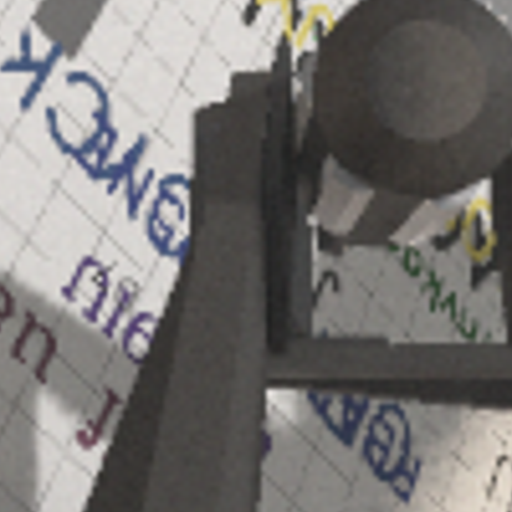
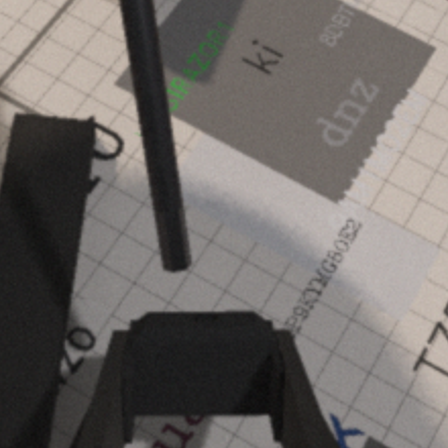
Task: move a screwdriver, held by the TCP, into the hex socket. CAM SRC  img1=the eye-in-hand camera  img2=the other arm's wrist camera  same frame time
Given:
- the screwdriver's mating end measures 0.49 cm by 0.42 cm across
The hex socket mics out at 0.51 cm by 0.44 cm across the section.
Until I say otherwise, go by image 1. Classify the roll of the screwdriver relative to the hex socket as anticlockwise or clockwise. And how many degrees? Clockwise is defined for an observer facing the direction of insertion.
Unclear from this view: probably between 7.0° clockwise and 21.0° anticlockwise. I'd look again from closer, or from another side.

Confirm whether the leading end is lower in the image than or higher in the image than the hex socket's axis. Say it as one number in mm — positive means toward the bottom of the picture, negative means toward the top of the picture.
4.4

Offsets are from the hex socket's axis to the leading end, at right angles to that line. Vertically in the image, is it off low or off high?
Low

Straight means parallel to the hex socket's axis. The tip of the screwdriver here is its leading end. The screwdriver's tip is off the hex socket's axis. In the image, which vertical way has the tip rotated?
Up

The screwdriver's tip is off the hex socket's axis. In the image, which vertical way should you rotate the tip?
Down

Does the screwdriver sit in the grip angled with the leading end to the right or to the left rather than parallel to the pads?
left

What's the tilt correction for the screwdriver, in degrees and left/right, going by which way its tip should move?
4.5° right
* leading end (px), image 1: (334, 236)
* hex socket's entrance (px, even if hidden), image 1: (242, 221)
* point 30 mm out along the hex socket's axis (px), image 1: (222, 151)
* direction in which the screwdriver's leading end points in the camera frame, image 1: [-0.09, 0.16, 0.98]
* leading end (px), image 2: (177, 268)
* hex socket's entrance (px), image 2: (205, 317)
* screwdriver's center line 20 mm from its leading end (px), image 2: (158, 142)
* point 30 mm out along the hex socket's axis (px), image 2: (205, 145)
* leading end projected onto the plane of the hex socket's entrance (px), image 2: (178, 336)
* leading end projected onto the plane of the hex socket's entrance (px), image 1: (336, 259)
